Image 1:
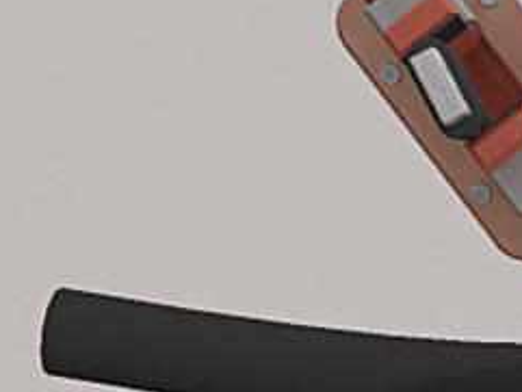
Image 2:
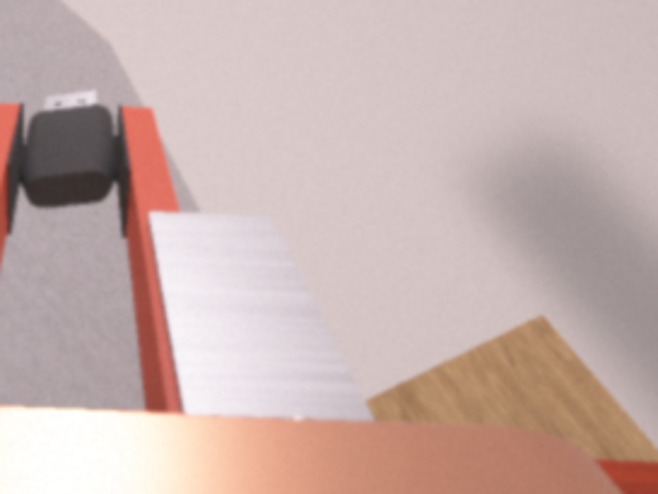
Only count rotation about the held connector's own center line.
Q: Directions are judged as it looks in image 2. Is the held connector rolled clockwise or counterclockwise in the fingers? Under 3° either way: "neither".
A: Counterclockwise
